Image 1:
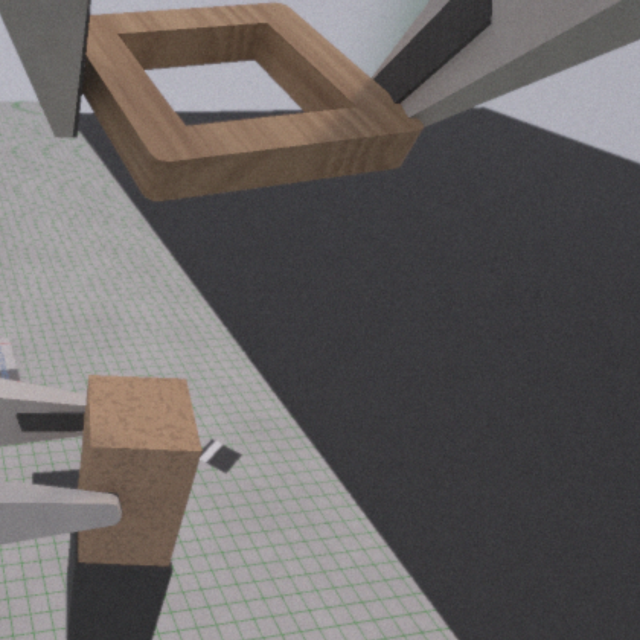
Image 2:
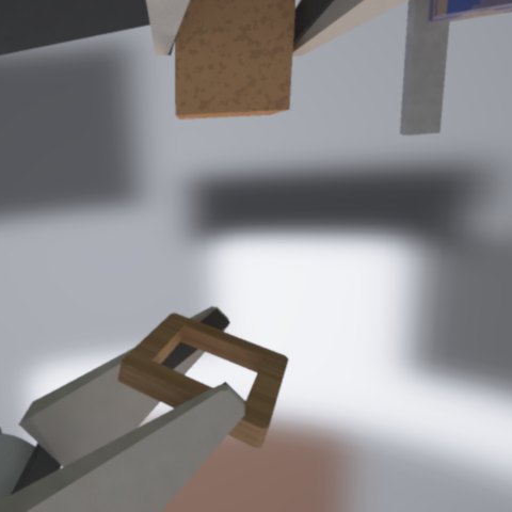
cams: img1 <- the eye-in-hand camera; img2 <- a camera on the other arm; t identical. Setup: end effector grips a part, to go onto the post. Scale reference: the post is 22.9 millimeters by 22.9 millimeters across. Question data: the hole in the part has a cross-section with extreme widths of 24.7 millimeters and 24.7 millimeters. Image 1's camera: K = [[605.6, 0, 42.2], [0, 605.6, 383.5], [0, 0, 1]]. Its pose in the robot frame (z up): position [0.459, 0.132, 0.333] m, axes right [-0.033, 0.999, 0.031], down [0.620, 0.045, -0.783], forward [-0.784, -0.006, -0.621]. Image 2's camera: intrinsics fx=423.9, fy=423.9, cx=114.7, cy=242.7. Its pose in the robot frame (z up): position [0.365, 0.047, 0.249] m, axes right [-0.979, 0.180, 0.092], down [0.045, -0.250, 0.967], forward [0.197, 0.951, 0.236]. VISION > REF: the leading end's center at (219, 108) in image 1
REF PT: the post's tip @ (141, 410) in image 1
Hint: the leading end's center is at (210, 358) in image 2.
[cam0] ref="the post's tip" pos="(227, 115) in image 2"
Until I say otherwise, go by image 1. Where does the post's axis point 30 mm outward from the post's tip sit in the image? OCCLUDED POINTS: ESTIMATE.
(162, 294)

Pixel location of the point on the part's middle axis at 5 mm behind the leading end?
(229, 73)

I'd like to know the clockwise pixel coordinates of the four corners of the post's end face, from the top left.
(88, 374), (186, 378), (202, 451), (91, 446)

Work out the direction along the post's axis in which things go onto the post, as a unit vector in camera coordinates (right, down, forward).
[-0.02, 0.75, 0.66]

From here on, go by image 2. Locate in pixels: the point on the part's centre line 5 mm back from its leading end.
(206, 373)

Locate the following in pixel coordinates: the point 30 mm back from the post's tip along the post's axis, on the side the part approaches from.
(224, 240)

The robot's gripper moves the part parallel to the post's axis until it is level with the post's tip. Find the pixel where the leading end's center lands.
(214, 116)

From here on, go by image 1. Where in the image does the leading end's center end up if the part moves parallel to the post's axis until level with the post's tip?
(155, 420)

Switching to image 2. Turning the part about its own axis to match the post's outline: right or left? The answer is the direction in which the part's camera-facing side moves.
right

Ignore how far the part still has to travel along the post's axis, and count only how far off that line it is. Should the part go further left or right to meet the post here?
right

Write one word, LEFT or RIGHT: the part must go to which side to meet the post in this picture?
RIGHT

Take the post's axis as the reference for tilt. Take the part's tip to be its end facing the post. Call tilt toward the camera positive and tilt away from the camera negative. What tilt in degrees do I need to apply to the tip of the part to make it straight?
-2°

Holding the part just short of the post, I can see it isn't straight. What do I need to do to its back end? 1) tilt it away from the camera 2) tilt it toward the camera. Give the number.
2

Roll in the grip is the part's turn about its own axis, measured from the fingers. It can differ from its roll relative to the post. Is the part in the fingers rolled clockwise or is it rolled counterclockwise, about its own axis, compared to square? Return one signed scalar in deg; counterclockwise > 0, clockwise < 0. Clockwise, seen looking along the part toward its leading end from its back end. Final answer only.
18

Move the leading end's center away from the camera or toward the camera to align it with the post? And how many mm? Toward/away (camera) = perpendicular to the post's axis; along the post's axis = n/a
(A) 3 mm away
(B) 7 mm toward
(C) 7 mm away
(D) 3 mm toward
D

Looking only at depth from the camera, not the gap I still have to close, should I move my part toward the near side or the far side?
Toward the near side.

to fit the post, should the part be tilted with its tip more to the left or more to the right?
left

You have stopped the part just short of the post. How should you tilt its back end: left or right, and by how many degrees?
Right, 12°
